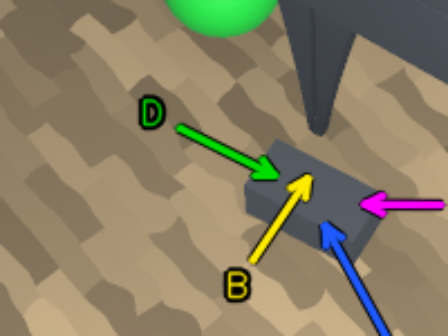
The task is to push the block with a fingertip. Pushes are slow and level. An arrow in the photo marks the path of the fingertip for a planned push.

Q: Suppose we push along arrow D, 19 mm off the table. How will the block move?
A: It slides along with almost no turn.

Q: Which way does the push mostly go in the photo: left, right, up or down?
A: right

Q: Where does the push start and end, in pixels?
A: From (179, 128) to (274, 175)
